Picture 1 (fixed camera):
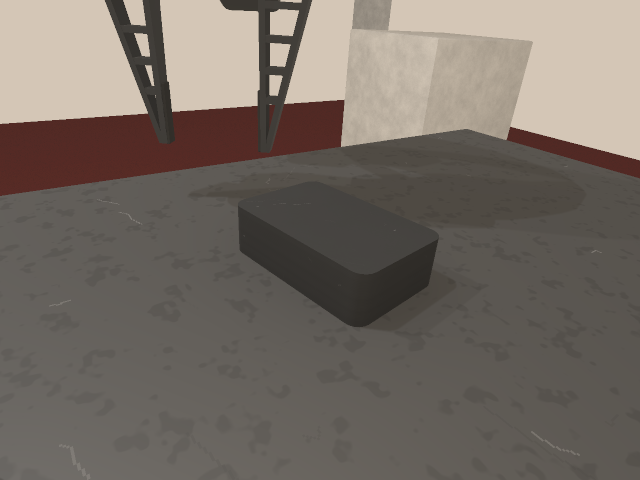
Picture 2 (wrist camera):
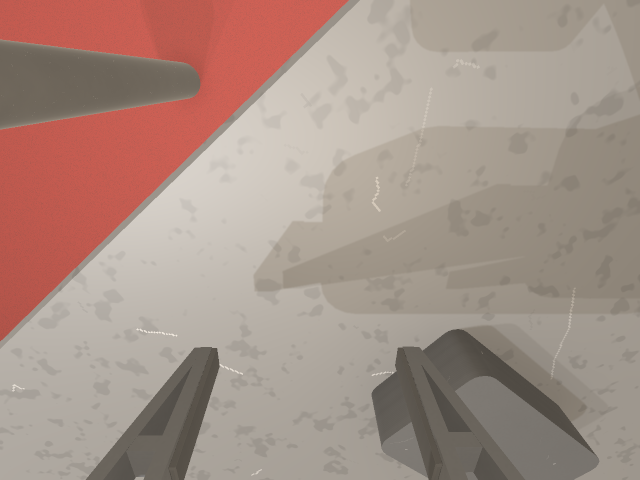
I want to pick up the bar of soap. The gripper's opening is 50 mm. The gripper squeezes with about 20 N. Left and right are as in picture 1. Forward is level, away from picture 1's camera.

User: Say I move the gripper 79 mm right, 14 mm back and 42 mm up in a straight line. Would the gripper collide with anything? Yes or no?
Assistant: No
